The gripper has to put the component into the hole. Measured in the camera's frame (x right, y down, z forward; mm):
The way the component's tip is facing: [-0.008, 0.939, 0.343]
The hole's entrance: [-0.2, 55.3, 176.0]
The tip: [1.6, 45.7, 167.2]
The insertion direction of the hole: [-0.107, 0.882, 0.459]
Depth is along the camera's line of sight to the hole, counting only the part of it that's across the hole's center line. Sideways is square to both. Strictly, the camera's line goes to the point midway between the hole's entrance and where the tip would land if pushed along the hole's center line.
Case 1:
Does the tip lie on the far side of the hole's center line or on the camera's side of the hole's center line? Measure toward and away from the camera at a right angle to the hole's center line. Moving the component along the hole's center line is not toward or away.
camera's side

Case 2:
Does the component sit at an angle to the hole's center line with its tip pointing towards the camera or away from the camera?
towards

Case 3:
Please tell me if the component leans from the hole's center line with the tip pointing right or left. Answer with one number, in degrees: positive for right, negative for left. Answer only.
+6

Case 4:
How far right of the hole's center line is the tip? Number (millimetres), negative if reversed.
+0.7
